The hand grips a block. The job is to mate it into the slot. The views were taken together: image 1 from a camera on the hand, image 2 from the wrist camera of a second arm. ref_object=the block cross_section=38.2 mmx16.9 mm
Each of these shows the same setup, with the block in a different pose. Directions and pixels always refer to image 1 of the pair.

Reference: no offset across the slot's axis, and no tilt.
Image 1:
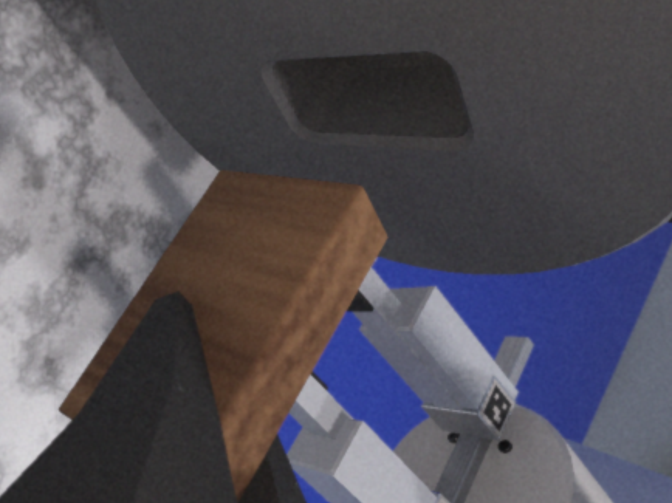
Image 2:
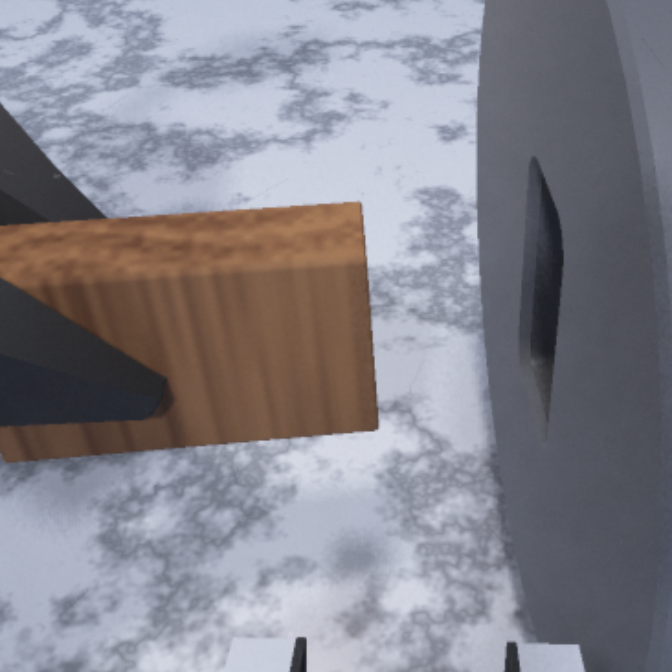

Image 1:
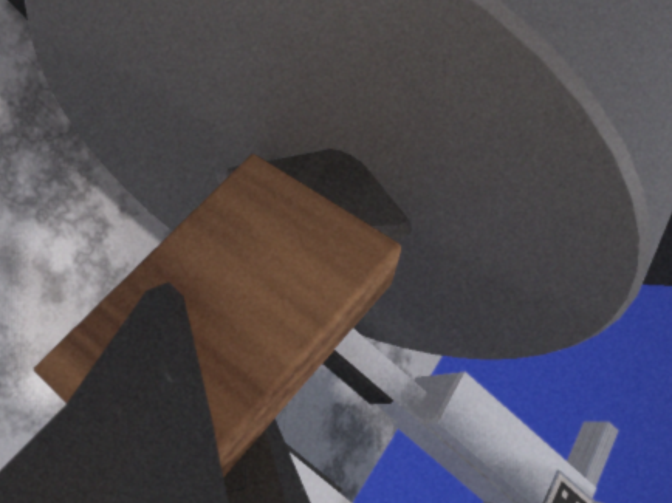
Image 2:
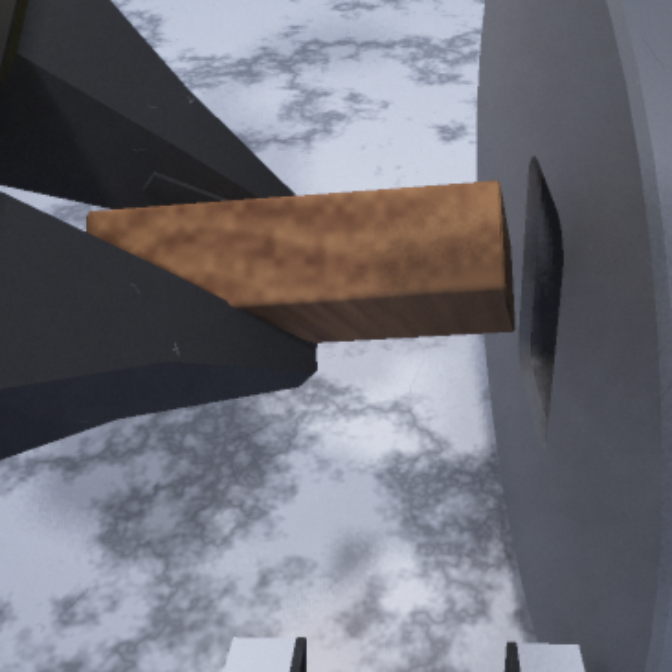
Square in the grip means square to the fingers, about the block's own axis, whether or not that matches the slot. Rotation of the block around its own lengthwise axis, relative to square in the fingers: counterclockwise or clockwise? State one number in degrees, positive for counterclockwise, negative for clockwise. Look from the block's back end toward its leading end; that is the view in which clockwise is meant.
-24
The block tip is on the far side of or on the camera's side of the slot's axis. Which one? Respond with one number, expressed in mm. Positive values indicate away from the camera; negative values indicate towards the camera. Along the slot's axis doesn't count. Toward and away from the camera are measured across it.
-8.1
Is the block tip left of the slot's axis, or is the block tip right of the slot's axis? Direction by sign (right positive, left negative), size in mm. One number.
5.2
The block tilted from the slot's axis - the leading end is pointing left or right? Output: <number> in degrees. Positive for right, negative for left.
11
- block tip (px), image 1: [321, 217]

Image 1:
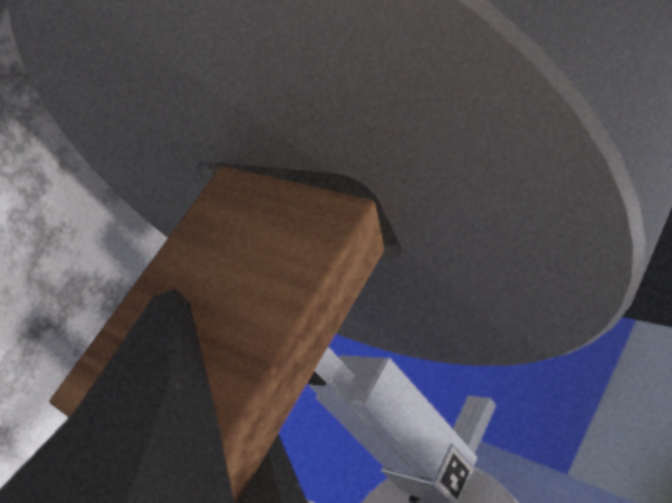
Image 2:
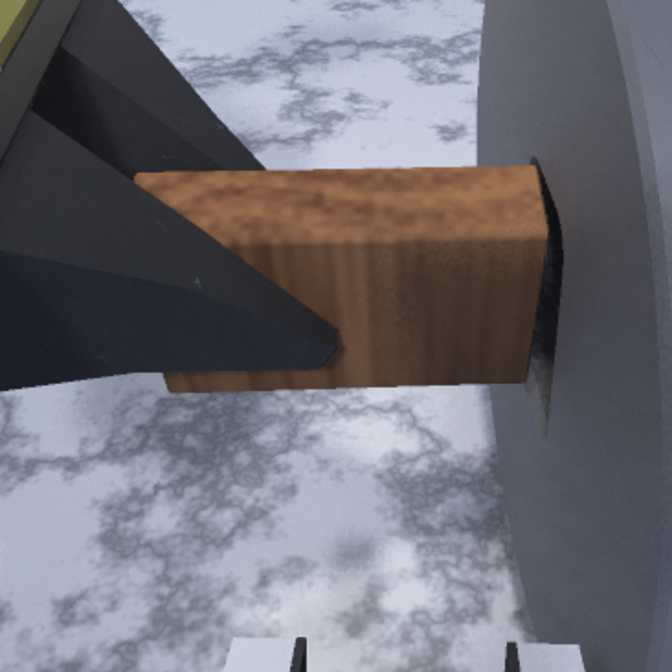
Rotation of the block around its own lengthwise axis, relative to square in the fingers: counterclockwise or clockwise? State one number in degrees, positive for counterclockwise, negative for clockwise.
-10
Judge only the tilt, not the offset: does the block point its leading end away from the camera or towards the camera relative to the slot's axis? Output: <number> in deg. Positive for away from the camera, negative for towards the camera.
3
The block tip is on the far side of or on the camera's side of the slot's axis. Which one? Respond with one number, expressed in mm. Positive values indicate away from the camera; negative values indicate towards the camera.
-4.6
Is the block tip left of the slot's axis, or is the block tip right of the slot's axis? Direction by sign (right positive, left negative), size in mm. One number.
1.1
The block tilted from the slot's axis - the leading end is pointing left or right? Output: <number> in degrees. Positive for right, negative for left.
1
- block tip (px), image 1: [299, 206]

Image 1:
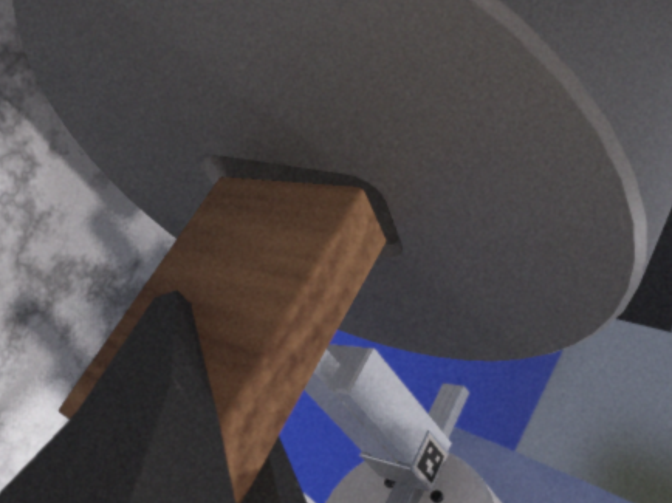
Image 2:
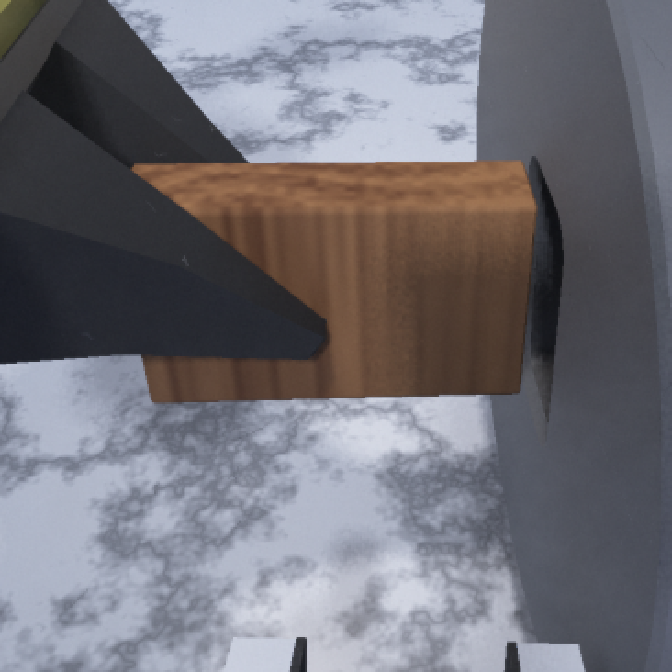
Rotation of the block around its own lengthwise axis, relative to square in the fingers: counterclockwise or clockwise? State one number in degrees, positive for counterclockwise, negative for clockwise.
0
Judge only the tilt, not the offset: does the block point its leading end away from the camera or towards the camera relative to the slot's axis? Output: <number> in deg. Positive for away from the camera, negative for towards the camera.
3
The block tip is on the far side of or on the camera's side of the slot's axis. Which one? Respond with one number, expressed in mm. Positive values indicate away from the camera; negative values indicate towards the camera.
-4.7
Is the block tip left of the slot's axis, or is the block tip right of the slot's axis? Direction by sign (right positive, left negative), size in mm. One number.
0.9
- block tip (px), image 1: [298, 206]
